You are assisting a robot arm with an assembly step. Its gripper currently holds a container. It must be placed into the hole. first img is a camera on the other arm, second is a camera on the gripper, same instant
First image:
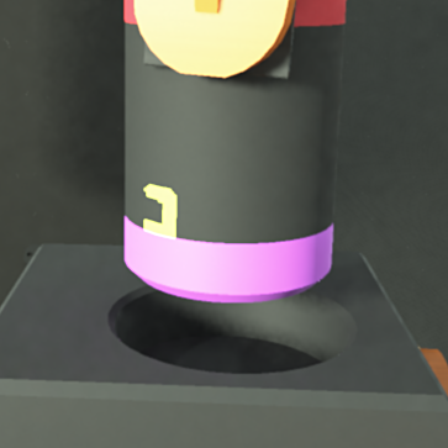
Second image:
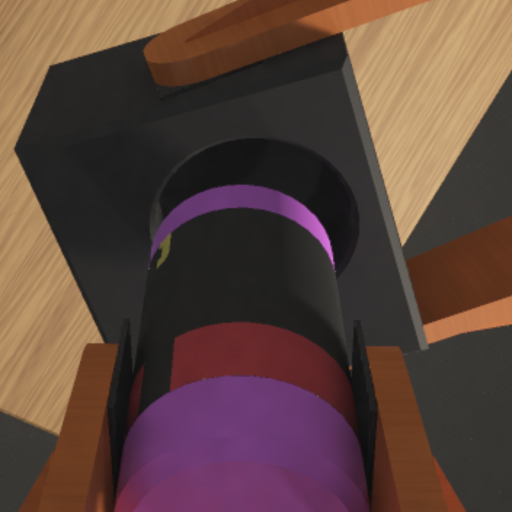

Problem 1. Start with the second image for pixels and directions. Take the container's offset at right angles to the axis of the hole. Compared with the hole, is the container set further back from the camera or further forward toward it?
Further back
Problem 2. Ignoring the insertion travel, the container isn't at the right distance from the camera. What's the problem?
It's too far from the camera.
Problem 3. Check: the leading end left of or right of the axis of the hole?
Left
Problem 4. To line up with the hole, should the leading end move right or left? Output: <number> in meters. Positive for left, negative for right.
-0.0025
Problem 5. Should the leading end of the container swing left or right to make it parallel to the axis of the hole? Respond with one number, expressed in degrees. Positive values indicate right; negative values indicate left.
0
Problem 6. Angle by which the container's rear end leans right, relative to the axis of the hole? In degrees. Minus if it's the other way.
0
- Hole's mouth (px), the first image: (230, 317)
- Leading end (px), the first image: (226, 269)
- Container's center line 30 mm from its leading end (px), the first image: (231, 88)
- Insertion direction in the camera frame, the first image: [0.00, 0.98, 0.21]
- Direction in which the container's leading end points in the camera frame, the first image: [0.00, 0.98, 0.21]
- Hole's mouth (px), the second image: (253, 228)
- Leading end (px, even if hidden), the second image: (240, 256)
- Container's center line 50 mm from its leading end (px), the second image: (241, 461)
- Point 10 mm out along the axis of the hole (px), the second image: (254, 258)
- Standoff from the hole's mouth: 0.0073 m
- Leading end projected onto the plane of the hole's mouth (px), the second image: (240, 235)
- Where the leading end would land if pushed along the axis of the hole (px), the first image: (225, 310)
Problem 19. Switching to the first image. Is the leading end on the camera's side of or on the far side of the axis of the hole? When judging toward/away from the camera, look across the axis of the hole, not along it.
Far side
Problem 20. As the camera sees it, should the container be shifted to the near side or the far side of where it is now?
the near side
